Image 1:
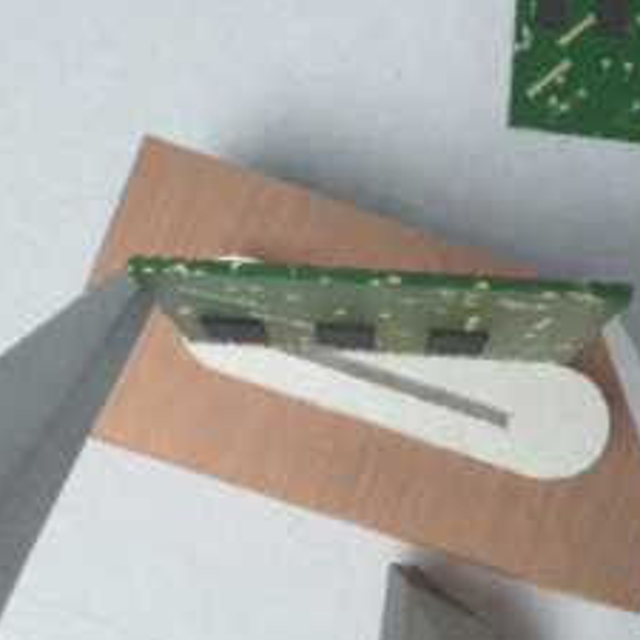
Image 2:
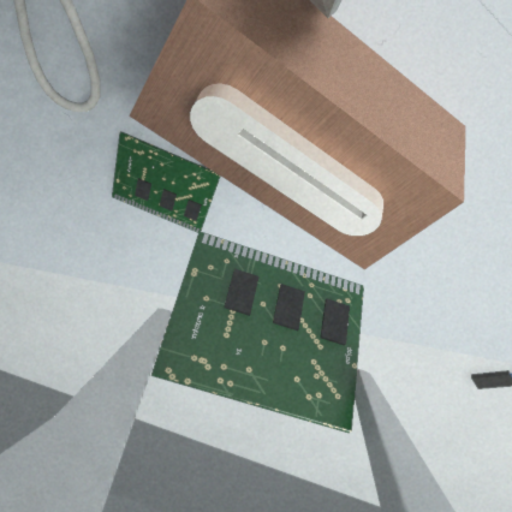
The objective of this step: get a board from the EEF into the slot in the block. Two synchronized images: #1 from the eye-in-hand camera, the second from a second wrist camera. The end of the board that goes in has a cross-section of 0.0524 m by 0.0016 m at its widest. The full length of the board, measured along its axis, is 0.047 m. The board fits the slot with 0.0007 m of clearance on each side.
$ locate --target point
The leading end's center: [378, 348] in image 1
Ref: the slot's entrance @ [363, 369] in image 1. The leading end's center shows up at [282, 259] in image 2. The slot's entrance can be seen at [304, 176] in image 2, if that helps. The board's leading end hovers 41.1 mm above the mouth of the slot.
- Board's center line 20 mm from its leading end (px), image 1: [380, 323]
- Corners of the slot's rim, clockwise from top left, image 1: [217, 310], [513, 411], [508, 428], [211, 326]
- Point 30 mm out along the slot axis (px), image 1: [377, 344]
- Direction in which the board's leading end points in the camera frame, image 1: [-0.06, 0.19, 0.98]
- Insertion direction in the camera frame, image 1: [-0.13, 0.17, 0.98]
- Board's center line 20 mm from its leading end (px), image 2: [271, 314]
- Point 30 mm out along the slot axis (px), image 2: [286, 237]
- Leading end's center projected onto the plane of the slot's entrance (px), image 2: [308, 172]
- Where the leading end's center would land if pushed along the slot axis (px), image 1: [359, 382]

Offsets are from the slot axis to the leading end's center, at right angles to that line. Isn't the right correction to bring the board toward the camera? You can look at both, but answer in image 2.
No

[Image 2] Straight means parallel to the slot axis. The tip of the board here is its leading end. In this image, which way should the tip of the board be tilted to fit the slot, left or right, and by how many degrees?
Right, 4 degrees

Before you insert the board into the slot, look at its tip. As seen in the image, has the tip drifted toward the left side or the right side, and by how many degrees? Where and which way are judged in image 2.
The left side, 4 degrees

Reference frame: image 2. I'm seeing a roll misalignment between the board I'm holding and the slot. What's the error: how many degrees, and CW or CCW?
15° CCW

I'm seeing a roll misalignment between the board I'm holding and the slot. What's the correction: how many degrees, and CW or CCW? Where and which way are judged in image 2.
15° CW

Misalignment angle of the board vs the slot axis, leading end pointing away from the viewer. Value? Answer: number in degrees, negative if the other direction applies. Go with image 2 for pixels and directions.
-1

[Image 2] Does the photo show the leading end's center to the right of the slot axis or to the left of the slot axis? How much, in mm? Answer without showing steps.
Right, 1 mm

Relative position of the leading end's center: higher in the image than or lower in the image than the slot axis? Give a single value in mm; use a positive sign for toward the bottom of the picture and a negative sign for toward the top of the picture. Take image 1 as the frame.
2

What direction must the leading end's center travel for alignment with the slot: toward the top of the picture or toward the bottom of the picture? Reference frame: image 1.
Up
